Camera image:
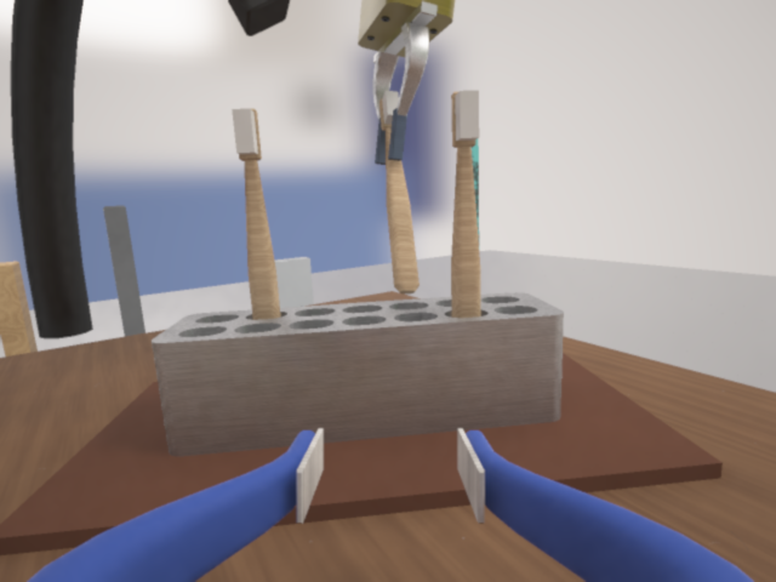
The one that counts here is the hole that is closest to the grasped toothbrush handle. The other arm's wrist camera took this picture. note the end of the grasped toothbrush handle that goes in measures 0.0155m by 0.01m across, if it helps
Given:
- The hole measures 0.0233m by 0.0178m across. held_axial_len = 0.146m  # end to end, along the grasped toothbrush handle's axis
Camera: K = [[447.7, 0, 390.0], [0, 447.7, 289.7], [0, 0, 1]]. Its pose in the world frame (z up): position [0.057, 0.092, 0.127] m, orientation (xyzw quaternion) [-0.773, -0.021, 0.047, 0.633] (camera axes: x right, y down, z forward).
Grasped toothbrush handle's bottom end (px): (407, 292)
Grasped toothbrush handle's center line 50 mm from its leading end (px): (399, 218)
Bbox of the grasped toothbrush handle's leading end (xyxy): [399, 290, 415, 294]
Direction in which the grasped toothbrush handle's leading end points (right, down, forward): [0.08, 0.93, -0.36]
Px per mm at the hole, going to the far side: 0.4
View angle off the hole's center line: 77°
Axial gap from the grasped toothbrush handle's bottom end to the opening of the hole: 7.1 mm
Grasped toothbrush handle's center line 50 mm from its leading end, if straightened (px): (404, 206)
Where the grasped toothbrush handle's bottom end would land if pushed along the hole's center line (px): (407, 303)
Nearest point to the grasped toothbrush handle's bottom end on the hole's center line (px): (408, 293)
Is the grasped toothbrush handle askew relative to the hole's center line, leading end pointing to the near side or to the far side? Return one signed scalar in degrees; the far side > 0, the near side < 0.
-32
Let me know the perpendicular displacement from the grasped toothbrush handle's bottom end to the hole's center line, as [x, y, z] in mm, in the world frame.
[0.9, -5.3, 0.0]
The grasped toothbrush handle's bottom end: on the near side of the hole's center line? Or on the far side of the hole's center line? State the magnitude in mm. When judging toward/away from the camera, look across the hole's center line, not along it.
Unclear from this view: somewhere between 1.0 mm to the near side and 13.0 mm to the far side. I'd look again from closer, or from another side.
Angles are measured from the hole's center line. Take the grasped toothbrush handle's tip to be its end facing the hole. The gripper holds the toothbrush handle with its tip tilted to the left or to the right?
The tip is tilted to the right.
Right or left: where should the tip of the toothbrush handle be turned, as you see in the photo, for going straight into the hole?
left
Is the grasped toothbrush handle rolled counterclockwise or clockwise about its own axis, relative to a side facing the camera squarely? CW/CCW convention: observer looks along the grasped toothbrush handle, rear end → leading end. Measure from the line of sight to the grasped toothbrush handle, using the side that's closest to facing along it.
Counterclockwise
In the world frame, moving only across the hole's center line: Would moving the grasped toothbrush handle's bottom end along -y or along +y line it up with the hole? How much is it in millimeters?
Can't tell exactly from this view: somewhere between 13.0 mm -y and 0.0 mm. A closer look or another angle would help.
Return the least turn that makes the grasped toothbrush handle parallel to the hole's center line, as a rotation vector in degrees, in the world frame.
[32, 6, 0]
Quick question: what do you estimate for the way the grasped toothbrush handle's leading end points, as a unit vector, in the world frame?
[0.09, -0.52, -0.85]
